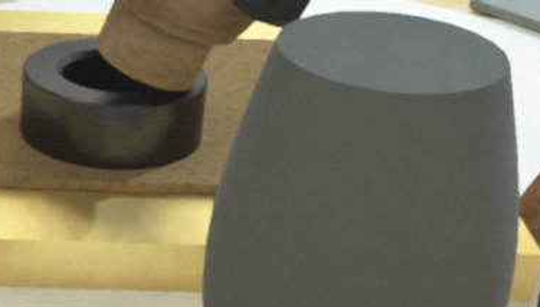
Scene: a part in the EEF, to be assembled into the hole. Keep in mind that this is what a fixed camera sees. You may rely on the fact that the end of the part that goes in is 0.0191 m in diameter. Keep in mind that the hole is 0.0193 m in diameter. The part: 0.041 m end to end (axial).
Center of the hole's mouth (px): (115, 70)
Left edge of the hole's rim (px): (62, 66)
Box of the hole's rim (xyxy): [62, 50, 168, 90]
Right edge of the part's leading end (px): (190, 83)
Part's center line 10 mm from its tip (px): (167, 13)
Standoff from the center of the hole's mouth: 4 mm
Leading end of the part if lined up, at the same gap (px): (116, 51)
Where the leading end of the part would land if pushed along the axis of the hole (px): (142, 82)
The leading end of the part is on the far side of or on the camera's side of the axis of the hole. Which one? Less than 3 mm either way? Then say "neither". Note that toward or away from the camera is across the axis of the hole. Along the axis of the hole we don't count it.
Camera's side
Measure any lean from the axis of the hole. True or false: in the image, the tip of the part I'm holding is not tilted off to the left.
False
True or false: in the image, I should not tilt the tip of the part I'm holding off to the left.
True
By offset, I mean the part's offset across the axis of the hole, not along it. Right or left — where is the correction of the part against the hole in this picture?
Left
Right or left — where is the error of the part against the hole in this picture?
Right
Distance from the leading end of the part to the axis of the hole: 7 mm
